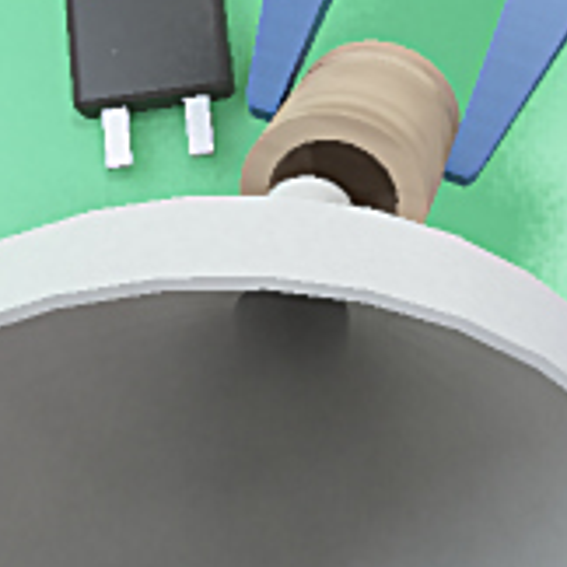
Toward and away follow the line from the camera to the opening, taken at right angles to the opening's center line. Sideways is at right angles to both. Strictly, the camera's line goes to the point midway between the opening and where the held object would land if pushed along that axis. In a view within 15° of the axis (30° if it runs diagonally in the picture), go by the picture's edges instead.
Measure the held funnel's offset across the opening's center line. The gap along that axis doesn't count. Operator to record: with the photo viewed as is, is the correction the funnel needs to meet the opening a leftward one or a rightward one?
Rightward

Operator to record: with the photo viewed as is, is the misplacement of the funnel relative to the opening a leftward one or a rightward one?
Leftward

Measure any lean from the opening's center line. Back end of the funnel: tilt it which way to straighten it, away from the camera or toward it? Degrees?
Away from the camera, 8°

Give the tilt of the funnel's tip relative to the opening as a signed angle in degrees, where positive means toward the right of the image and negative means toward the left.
-9°

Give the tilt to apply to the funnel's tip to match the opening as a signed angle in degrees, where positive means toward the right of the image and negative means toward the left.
+9°

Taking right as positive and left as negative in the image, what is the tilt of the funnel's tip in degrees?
-9°
